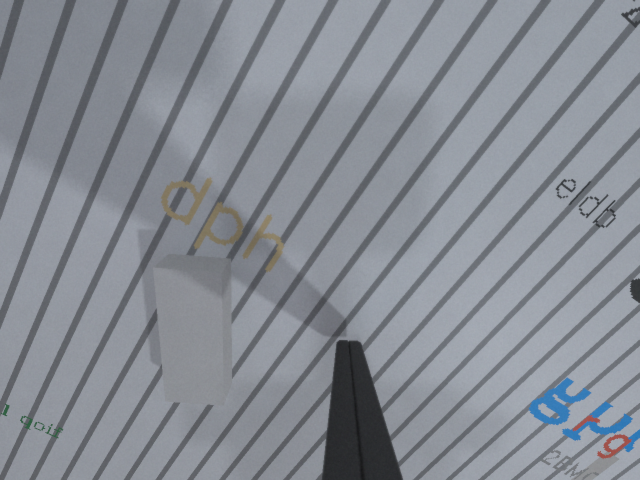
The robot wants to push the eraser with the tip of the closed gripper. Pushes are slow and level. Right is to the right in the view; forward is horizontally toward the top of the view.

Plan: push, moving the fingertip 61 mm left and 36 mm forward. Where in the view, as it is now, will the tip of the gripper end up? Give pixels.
[159, 251]

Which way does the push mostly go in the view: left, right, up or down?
left

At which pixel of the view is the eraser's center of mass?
[197, 331]

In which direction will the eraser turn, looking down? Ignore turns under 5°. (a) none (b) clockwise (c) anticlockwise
c
